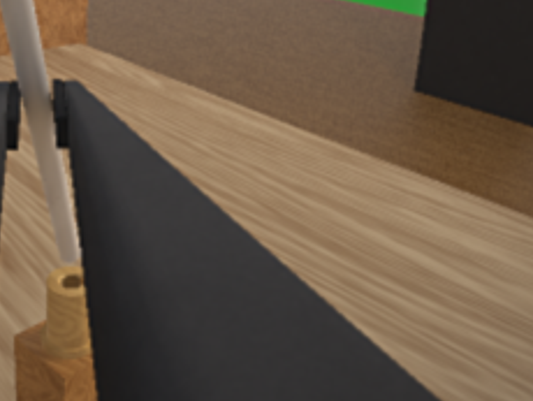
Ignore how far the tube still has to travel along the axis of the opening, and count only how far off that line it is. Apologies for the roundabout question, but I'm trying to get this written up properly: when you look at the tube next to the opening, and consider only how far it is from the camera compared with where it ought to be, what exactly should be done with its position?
Move it closer to the camera
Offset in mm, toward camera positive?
-4.1 mm
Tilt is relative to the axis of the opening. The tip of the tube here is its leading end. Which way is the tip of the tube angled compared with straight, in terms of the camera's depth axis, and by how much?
Away from the camera, 24°
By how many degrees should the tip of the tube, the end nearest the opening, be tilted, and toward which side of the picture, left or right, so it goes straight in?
7° to the left
